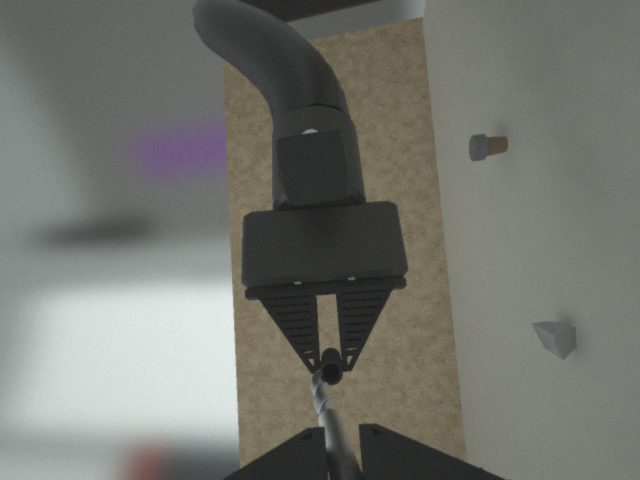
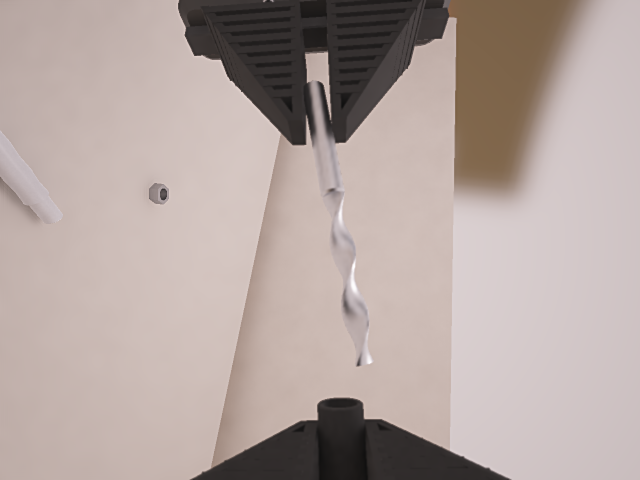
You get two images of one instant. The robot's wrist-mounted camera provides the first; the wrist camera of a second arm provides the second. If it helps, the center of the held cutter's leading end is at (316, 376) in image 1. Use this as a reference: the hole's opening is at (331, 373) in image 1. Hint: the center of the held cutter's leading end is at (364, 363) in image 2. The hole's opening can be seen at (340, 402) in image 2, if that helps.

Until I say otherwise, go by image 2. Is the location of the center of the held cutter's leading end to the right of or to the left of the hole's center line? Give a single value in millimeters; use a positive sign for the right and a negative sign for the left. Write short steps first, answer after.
Leading end at (364, 363), hole at (340, 402)
Gap along the axis ≈ 10.7 mm
Pushed straight in, it lands at (367, 403)
Its miss has a component of 26.9 px to the right
Scale that way ≈ 3.49 px/mm
Offset = 26.9 / 3.49 = 7.7 mm
Answer: 7.7
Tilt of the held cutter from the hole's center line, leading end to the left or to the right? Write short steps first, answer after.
Leading end at (364, 363)
50 mm back along its center line: (335, 206)
If it were straight, that would be at (354, 203)
The difference has a component of 19.2 px to the left
At about 3.0 px/mm, that's 19.2 / 3.0 = 6.4 mm
Its tail end leans asin(6.4 / 50) = 7° that way, so its leading end points to the right
Answer: Right
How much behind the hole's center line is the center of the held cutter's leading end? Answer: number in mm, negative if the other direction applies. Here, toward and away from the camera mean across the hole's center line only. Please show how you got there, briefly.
Image 2: leading end at (364, 363), hole at (340, 402)
Image 1: leading end at (316, 376), hole at (331, 373)
Let g be the gap along the axis, d the offset away from image 2's camera, and s the offset to the right in image 2
s ≈ 7.7 mm
In image 2 it looks 10.0 mm out along the axis: 0.97 g + 0.24 d - 0.01 s = 10.0
In image 1 it looks 1.9 mm out along the axis: 0.26 g + 0.97 d + 0.03 s = 1.9
Solving: g = 10.7 mm, d = -1.1 mm
Answer: -1.1
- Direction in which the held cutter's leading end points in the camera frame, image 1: [-0.10, 0.15, 0.98]
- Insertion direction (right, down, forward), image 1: [0.03, 0.14, 0.99]
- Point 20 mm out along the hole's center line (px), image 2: (336, 331)
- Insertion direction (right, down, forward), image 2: [0.03, 0.97, -0.25]
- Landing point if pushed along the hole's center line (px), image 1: (317, 371)
